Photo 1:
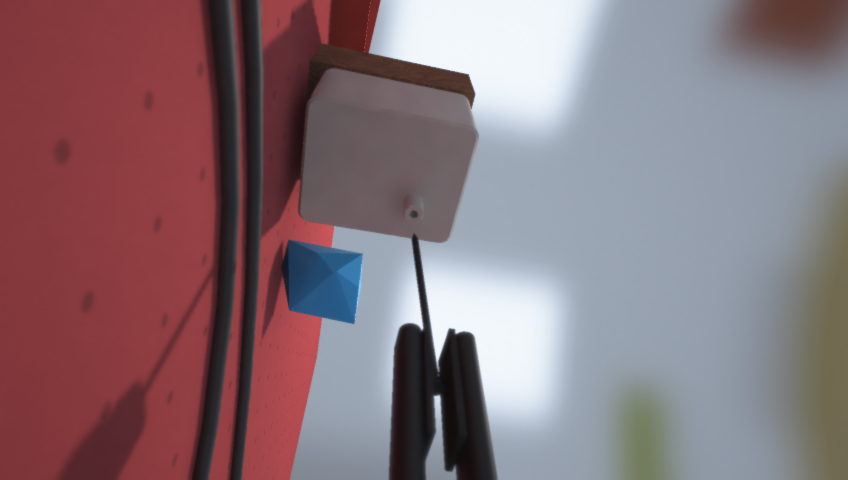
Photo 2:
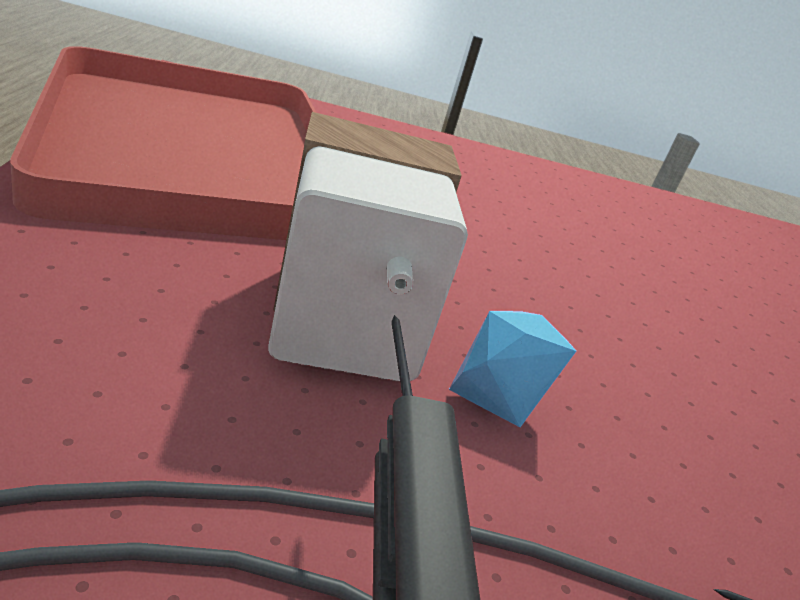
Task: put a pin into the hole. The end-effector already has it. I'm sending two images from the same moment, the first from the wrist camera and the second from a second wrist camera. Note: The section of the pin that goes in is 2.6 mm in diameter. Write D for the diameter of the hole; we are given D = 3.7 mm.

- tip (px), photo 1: (414, 233)
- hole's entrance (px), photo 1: (413, 214)
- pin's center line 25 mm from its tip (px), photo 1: (419, 274)
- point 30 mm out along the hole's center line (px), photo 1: (413, 255)
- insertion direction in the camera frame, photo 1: [-0.02, -0.55, 0.84]
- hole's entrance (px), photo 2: (400, 284)
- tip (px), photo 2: (394, 315)
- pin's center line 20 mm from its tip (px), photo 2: (400, 351)
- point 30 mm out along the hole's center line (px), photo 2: (405, 337)
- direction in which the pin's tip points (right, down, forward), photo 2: [-0.09, -0.47, 0.88]
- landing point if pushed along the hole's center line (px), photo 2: (392, 283)
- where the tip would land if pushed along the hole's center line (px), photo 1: (414, 209)

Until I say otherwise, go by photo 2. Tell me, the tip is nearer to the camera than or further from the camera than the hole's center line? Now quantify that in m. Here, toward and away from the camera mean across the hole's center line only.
0.001 m nearer

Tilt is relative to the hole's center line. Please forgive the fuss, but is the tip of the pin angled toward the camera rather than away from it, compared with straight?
No

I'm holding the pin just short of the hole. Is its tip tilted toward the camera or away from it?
Away from the camera.

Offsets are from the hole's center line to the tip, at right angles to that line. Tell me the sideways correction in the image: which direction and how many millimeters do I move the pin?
Right, 3 mm

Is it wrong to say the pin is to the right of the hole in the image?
Yes

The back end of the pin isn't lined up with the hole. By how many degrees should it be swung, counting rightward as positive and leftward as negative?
-3°

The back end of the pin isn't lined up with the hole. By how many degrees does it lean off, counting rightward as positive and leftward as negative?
+3°
